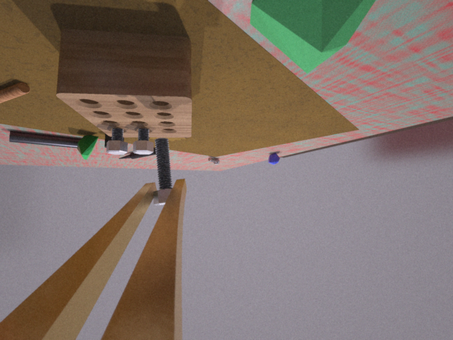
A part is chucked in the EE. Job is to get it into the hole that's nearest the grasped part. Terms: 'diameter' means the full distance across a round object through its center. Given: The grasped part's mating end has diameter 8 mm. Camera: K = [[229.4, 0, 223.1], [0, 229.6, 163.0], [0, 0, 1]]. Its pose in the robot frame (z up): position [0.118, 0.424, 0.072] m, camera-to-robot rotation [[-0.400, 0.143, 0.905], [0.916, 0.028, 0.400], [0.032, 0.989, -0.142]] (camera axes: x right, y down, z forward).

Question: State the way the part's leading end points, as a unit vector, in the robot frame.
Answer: [0.04, -0.08, -1.00]
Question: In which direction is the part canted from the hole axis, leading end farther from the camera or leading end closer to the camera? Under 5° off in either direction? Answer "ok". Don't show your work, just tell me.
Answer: ok
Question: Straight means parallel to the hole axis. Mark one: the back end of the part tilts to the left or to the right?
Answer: right
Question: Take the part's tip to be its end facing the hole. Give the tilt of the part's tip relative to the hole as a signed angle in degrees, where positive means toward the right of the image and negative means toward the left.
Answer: -5°
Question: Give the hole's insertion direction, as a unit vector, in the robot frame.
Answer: [0.00, 0.00, -1.00]
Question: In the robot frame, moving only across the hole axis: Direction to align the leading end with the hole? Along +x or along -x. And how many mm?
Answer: +x, 4.0 mm
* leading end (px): (161, 139)
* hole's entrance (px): (163, 116)
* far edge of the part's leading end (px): (161, 141)
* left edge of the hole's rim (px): (156, 115)
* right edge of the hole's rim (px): (171, 116)
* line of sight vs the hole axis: 70°
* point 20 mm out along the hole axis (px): (163, 148)
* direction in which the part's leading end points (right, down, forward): [-0.12, -0.98, 0.15]
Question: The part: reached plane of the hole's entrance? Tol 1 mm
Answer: no
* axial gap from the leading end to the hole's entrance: 15.8 mm
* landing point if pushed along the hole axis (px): (161, 113)
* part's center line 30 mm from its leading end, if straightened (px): (161, 191)
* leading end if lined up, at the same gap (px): (163, 141)
